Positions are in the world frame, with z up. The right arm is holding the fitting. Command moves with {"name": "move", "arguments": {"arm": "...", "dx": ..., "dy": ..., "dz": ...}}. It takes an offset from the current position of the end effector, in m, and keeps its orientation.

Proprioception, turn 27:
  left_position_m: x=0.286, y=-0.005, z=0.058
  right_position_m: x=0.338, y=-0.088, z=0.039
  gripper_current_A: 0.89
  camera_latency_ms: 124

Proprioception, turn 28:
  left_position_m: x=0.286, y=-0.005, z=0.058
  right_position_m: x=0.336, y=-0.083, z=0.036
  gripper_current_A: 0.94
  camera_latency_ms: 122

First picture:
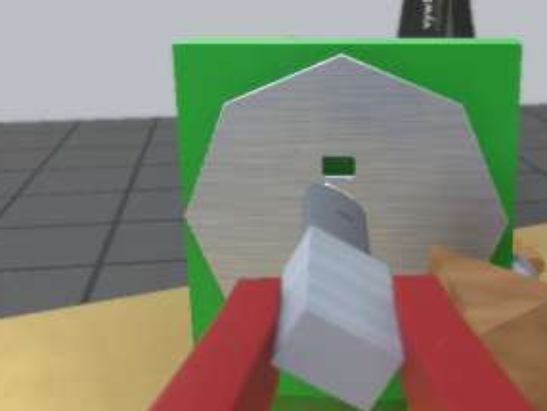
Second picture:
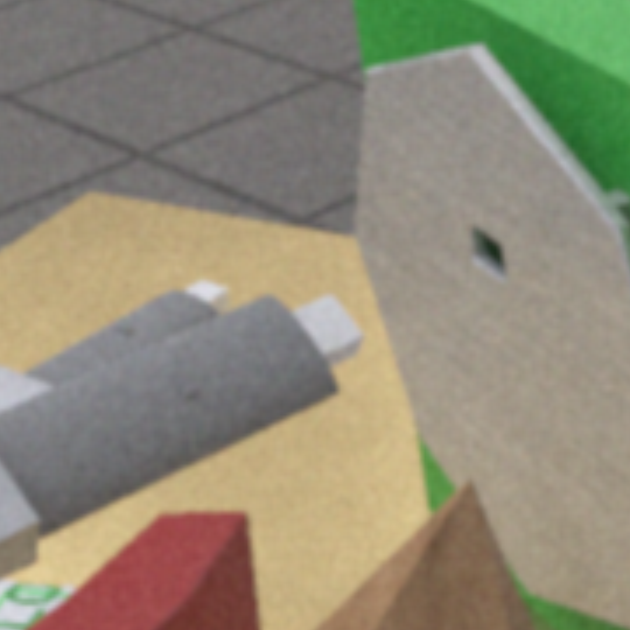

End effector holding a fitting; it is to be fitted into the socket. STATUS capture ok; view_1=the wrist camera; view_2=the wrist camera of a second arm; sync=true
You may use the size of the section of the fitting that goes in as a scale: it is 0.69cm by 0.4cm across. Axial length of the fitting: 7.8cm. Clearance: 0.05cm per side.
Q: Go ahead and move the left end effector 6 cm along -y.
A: {"name": "move", "arguments": {"arm": "left", "dx": 0.000, "dy": -0.060, "dz": 0.000}}
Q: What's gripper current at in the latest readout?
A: 0.94 A
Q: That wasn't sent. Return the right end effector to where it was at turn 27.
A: {"name": "move", "arguments": {"arm": "right", "dx": 0.002, "dy": -0.005, "dz": 0.003}}
